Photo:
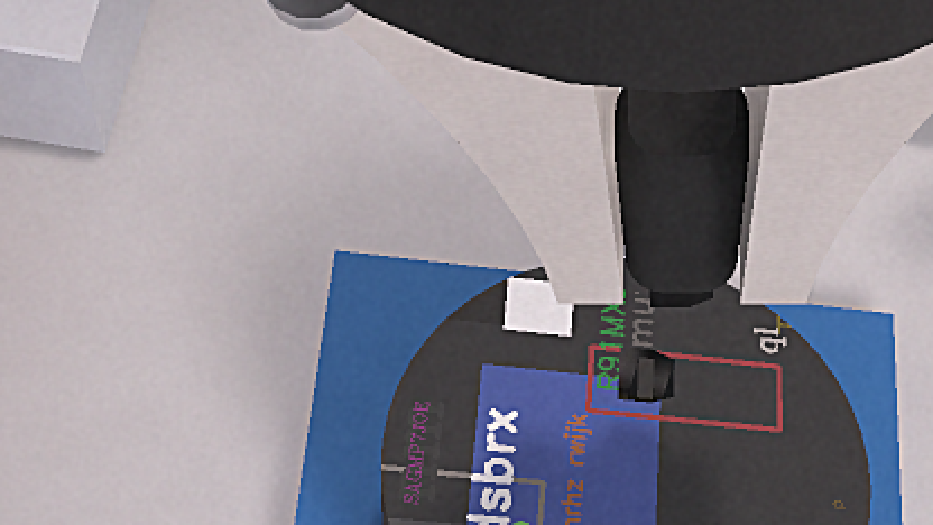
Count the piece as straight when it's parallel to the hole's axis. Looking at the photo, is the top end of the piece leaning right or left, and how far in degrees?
Left, 6°
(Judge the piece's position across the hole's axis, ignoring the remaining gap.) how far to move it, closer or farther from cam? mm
farther, 6.1 mm
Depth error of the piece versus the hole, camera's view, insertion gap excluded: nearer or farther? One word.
nearer
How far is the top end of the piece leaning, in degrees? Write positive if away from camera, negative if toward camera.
-16°
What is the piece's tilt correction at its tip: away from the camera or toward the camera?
The tip needs 16° toward the camera.
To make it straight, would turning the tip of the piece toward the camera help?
Yes
